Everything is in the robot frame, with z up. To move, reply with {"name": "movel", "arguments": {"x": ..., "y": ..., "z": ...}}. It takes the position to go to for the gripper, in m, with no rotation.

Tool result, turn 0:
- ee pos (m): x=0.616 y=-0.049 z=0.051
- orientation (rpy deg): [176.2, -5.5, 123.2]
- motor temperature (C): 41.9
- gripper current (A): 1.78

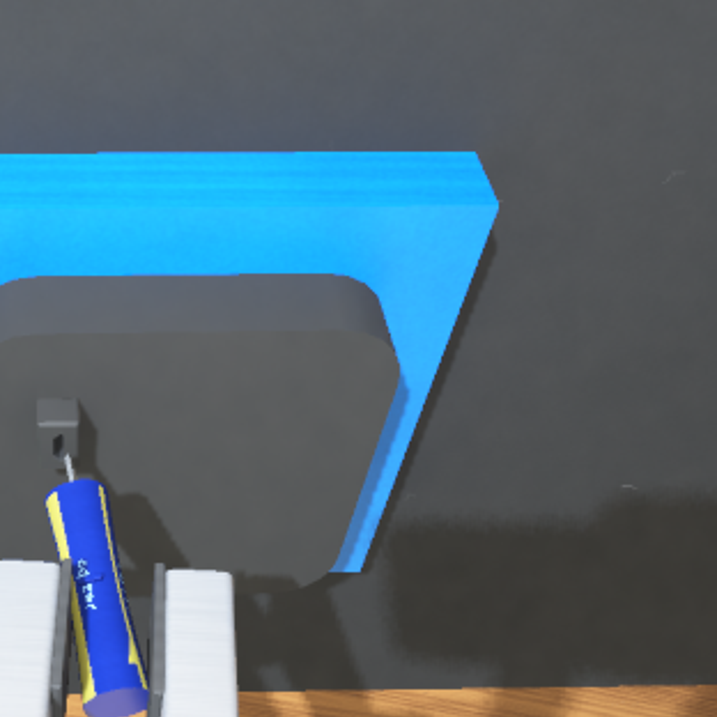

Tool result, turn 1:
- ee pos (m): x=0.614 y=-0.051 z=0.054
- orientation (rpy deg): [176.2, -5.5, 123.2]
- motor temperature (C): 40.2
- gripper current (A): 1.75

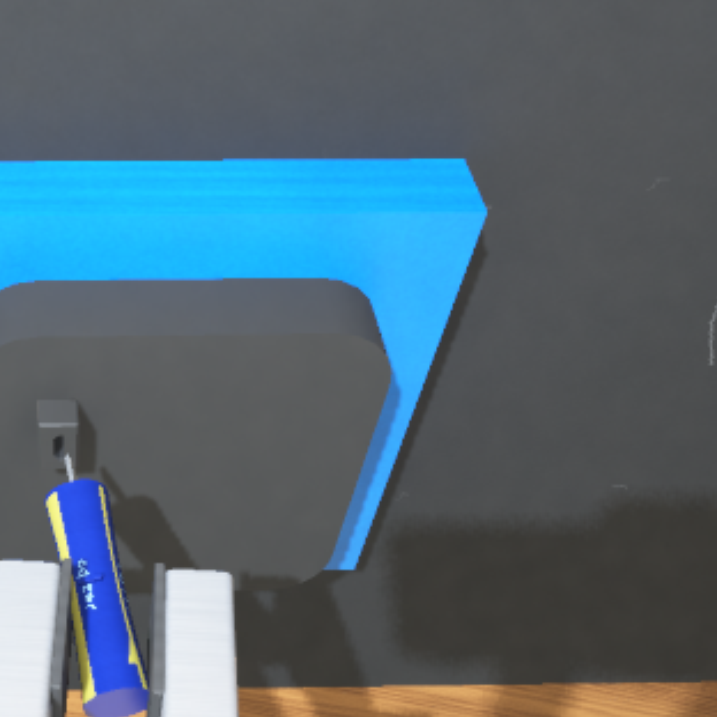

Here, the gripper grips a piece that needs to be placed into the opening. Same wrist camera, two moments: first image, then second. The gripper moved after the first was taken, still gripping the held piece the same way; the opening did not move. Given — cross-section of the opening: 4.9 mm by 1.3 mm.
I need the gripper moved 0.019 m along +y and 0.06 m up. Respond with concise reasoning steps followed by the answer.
Now at x=0.614 y=-0.051 z=0.054
Move by x=0.000 y=0.019 z=0.060
x: 0.614 + 0.000 = 0.614
y: -0.051 + 0.019 = -0.032
z: 0.054 + 0.060 = 0.114
=> {"name": "movel", "arguments": {"x": 0.614, "y": -0.032, "z": 0.114}}
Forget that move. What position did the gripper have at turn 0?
x=0.616 y=-0.049 z=0.051
